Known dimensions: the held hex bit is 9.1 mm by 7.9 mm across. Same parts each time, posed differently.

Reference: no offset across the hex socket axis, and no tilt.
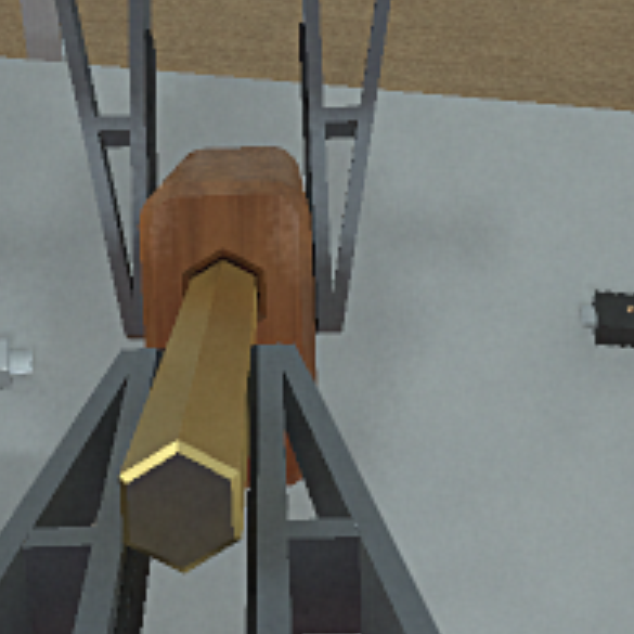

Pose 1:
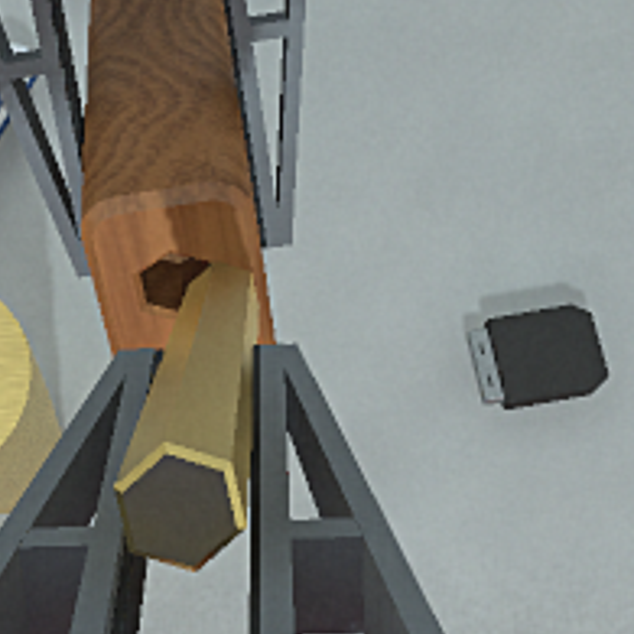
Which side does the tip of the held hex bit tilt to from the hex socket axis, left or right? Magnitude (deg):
right, 4.1 degrees
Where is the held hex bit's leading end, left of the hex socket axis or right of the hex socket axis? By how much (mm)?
right, 5.7 mm
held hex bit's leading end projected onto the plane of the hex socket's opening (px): [222, 284]

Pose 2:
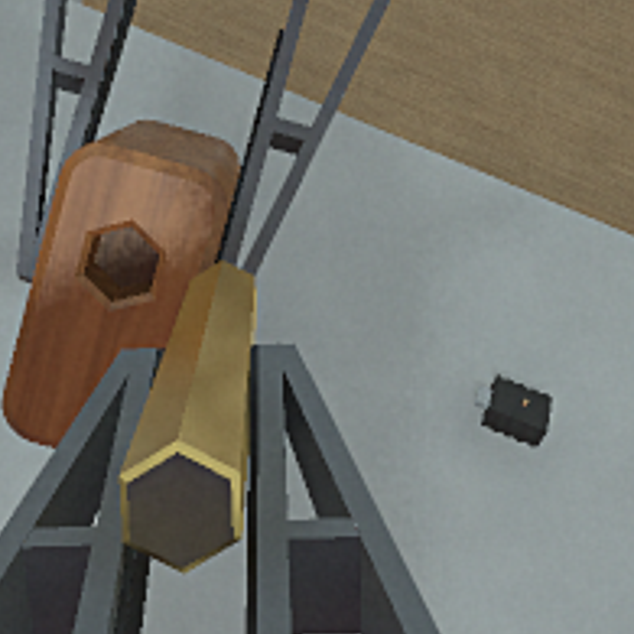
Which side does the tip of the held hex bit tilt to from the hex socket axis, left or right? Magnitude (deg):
0.0 degrees
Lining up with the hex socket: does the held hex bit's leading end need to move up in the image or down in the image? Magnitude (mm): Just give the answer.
up, 3.7 mm
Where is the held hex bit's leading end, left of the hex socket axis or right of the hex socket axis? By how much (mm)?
right, 12.8 mm
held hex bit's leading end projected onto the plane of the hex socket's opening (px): [224, 295]

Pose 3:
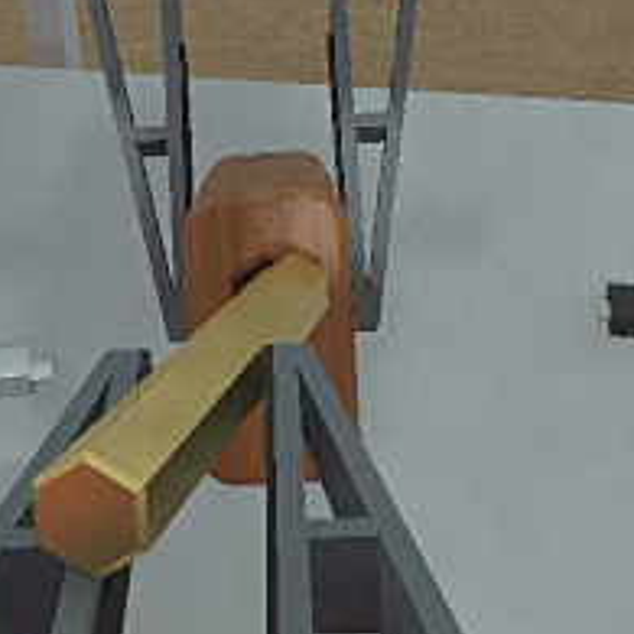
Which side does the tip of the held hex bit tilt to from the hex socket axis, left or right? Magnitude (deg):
right, 11.6 degrees
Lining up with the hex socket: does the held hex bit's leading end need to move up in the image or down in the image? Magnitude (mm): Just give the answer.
down, 2.4 mm
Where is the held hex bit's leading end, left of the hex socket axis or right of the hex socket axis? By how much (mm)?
right, 3.6 mm
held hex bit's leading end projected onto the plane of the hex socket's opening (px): [295, 279]

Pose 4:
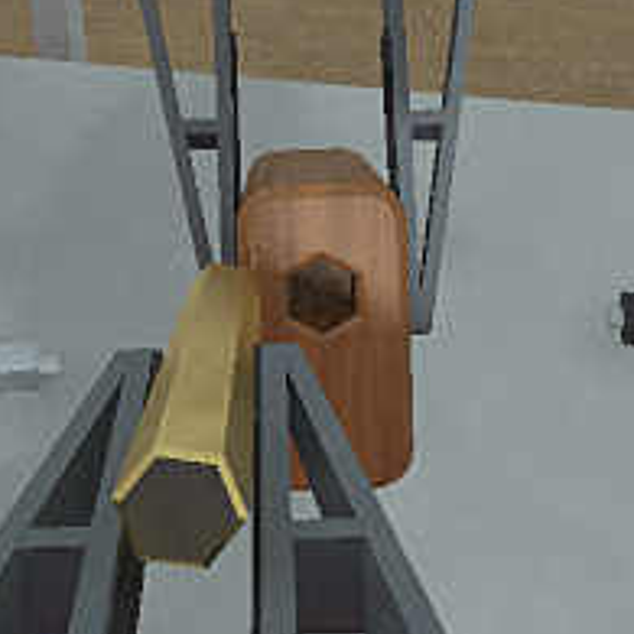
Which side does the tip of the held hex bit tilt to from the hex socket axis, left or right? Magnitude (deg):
0.0 degrees
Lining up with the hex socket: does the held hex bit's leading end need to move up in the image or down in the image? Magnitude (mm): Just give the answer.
down, 0.5 mm
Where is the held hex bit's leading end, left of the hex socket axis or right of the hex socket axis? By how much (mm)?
left, 12.2 mm
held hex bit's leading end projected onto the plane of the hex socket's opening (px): [224, 293]

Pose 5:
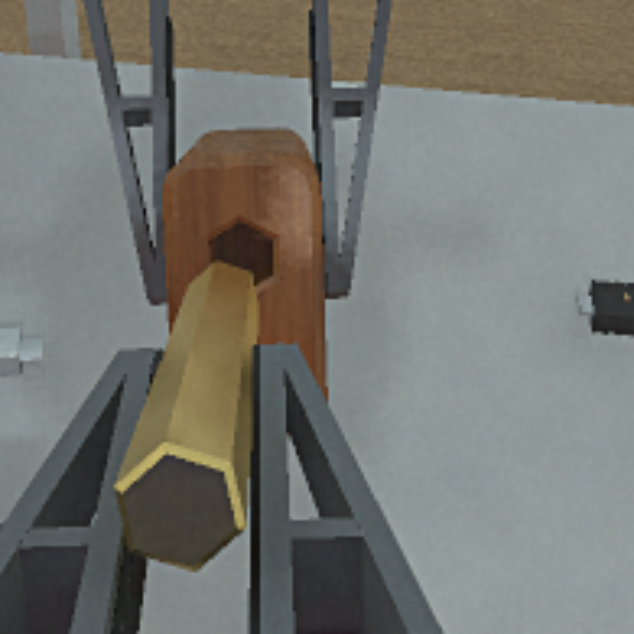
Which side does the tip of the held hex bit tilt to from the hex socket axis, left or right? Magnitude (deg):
0.0 degrees
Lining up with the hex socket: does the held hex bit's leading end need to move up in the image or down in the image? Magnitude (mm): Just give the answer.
up, 2.4 mm
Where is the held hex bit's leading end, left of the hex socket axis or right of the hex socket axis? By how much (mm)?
left, 1.8 mm
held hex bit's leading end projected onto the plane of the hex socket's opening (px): [228, 276]

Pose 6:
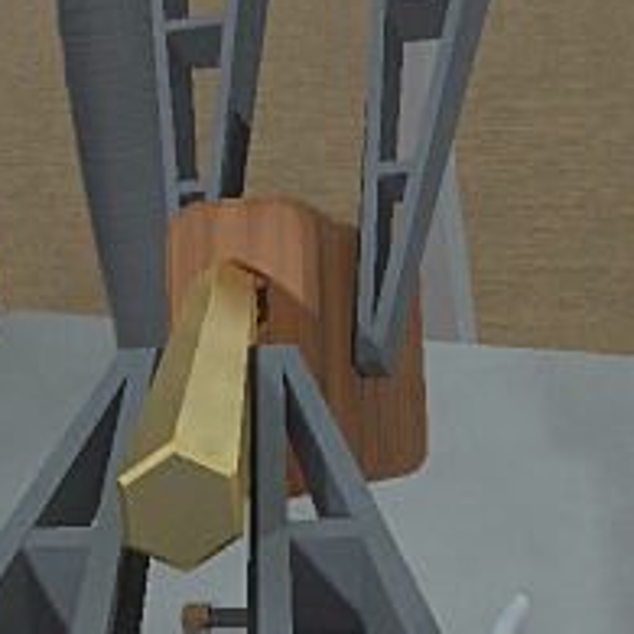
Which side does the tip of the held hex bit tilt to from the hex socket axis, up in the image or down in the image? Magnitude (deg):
up, 11.1 degrees
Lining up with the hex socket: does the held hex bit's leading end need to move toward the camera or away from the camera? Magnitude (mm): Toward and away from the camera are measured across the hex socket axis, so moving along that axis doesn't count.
away, 2.1 mm
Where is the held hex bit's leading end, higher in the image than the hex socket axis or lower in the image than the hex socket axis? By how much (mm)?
higher, 0.5 mm
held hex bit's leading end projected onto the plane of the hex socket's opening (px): [249, 301]

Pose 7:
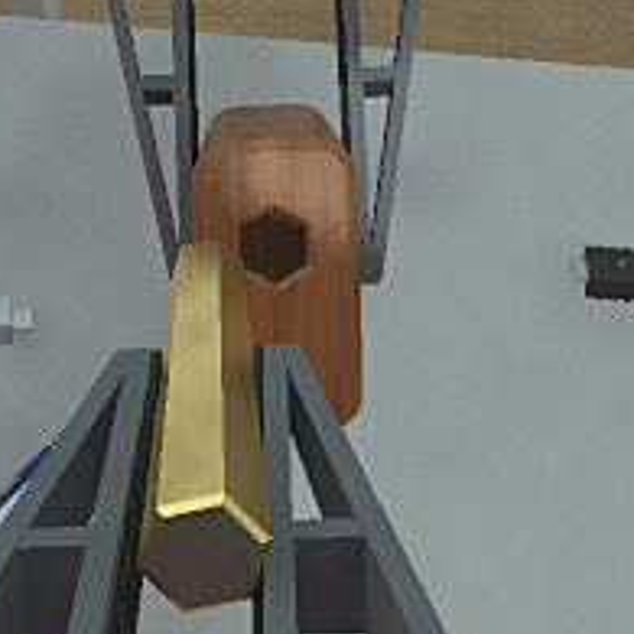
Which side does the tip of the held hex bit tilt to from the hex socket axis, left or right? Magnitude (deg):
left, 1.7 degrees
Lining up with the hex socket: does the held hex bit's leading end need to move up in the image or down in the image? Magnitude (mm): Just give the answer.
up, 1.4 mm
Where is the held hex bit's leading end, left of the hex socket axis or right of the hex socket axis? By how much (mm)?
left, 8.4 mm
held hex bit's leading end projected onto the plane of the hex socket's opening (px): [209, 258]
